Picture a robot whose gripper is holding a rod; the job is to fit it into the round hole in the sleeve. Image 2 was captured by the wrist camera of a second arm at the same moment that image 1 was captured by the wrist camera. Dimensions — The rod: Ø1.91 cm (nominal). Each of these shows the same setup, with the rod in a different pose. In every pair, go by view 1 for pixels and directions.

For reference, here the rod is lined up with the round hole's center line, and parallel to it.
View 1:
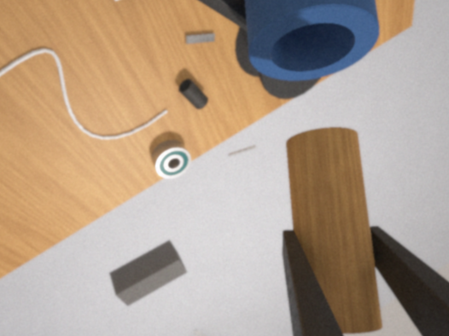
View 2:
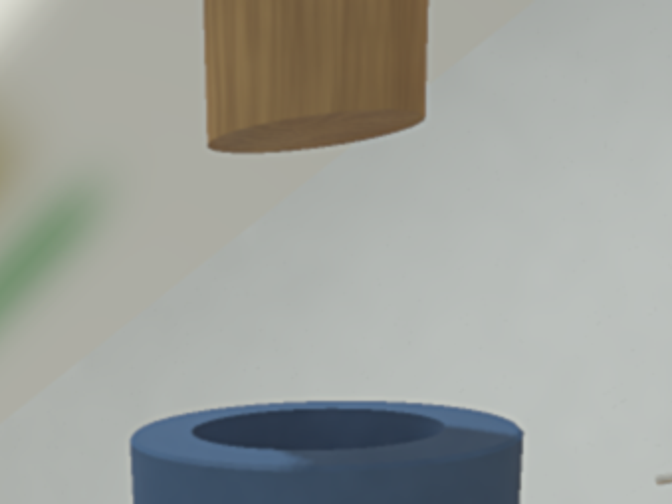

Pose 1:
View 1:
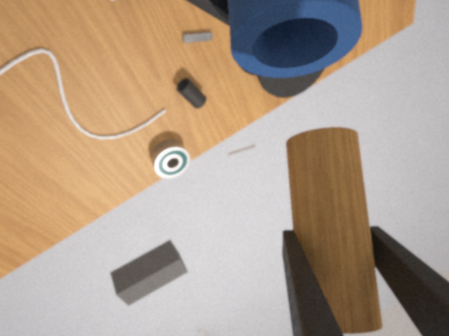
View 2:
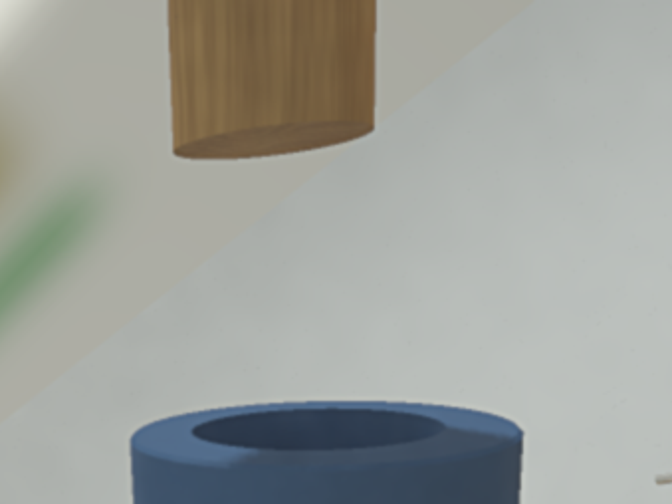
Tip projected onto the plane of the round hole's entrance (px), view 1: (311, 48)

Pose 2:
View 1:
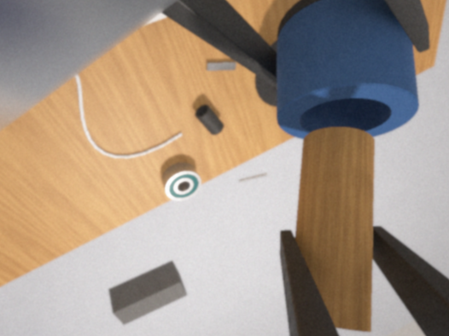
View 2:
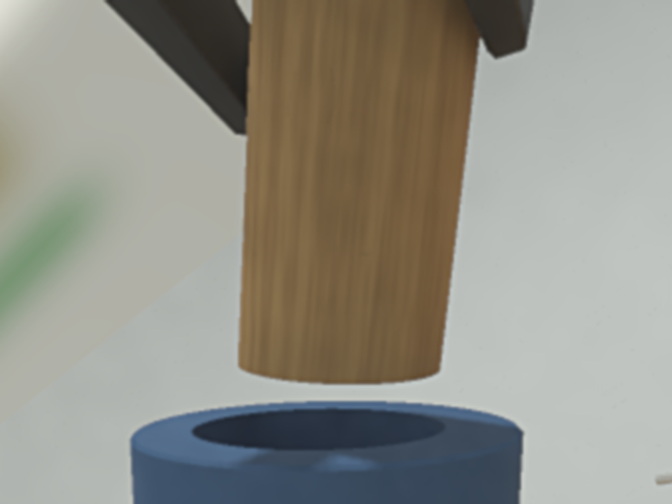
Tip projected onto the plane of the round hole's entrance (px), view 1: (336, 123)
